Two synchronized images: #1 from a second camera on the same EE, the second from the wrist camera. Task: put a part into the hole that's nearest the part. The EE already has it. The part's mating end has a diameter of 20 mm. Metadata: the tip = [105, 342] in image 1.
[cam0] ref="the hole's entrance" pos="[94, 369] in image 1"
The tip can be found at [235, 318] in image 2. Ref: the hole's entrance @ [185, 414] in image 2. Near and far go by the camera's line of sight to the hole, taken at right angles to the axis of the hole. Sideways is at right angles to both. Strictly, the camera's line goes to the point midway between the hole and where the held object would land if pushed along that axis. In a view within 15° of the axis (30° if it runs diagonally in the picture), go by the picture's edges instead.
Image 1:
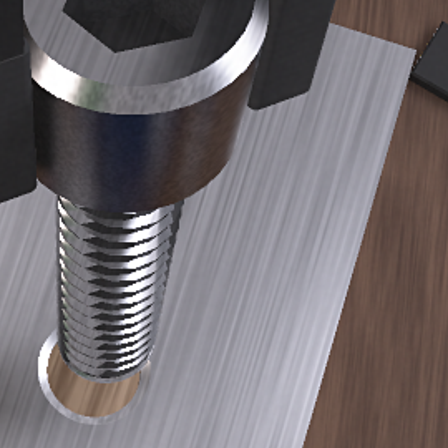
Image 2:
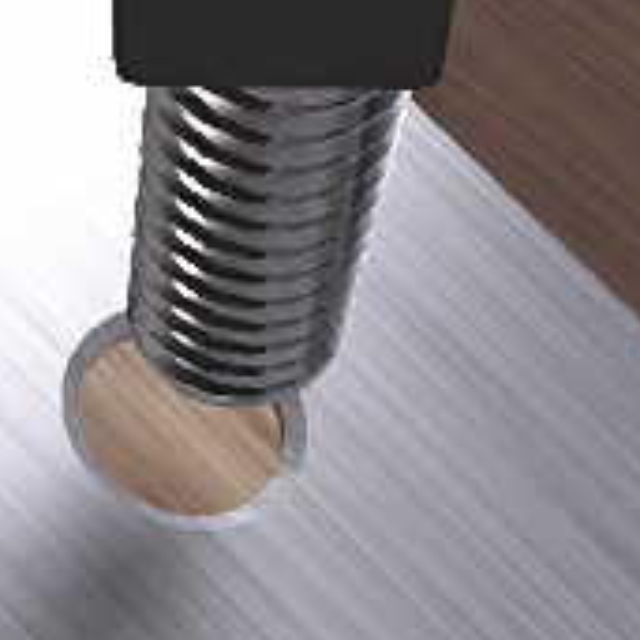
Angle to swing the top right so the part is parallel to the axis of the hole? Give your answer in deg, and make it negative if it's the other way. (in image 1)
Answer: +10
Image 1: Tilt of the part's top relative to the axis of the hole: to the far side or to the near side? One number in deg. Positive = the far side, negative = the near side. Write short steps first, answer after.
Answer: Tip at [105, 342]
50 mm back along its center line: [122, 153]
If it were straight, that would be at [160, 213]
The difference has a component of 46.0 px to the far side
At about 6.57 px/mm, that's 46.0 / 6.57 = 7.0 mm
Its top leans asin(7.0 / 50) = 8° that way, so its tip points to the near side
Answer: +8
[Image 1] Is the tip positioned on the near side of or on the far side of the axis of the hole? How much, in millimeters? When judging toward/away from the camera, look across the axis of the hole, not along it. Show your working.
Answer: Image 1: tip at [105, 342], hole at [94, 369]
Image 2: tip at [235, 318], hole at [185, 414]
Let g be the gap along the axis, d the offset away from image 1's camera, and s the offset to the right in image 1
s ≈ 0.0 mm
In image 1 it looks 5.8 mm out along the axis: 0.35 g + 0.94 d = 5.8
In image 2 it looks 9.4 mm out along the axis: 0.59 g + 0.32 d + 0.74 s = 9.4
Solving: g = 15.8 mm, d = 0.3 mm
Answer: 0.3 mm to the far side
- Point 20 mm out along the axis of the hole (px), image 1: [108, 335]
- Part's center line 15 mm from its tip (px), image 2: [254, 210]
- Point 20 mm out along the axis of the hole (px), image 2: [252, 292]
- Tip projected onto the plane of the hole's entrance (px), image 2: [184, 412]
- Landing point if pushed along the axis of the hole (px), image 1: [94, 368]
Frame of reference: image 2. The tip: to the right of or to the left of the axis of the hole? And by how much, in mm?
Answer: 0.2 mm left
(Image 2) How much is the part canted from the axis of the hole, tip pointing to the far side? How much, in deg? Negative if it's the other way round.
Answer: +6
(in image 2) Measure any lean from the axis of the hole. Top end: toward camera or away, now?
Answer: toward
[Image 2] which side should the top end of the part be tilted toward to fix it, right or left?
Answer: right
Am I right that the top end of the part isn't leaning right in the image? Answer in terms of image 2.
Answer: Yes
